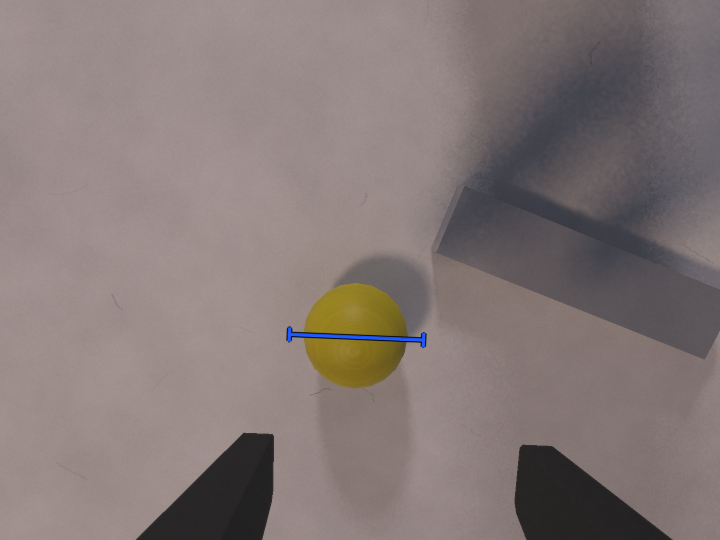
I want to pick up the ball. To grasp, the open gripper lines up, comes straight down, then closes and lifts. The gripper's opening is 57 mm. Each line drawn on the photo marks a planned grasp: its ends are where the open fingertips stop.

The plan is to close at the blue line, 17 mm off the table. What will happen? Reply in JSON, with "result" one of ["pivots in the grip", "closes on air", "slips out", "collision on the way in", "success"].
{"result": "success"}
